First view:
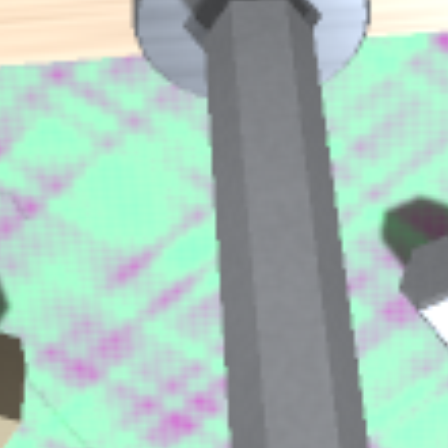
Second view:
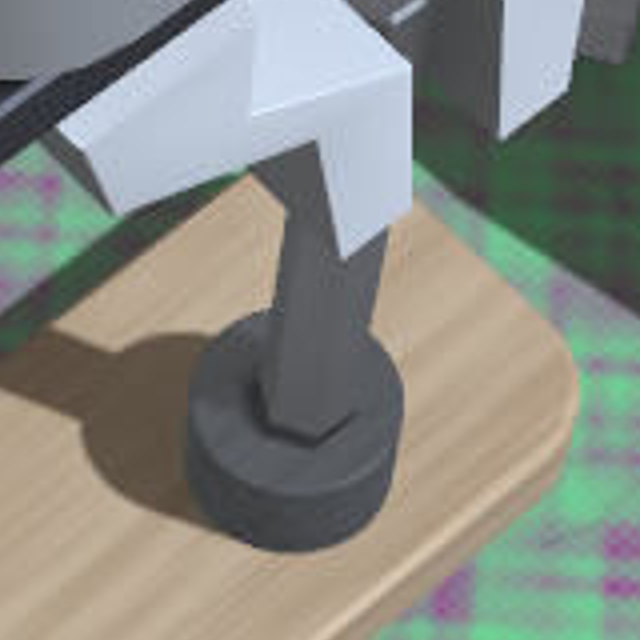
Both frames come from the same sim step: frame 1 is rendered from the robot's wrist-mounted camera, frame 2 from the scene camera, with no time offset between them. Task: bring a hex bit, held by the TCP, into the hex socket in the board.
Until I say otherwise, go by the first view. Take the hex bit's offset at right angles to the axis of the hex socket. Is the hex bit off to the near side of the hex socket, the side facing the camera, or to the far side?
far

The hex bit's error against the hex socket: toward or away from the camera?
Away

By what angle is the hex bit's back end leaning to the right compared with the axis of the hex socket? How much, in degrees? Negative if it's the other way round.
2
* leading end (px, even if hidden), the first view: [258, 30]
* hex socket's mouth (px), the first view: [252, 20]
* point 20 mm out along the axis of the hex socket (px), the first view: [262, 234]
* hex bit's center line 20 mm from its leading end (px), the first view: [279, 242]
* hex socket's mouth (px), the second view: [296, 397]
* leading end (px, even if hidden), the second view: [306, 398]
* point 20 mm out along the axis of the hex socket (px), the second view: [313, 272]
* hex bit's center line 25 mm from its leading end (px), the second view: [335, 234]
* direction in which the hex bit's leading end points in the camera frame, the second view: [-0.06, 0.44, 0.89]
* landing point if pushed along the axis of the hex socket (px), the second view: [306, 399]
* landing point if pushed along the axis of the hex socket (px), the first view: [258, 27]
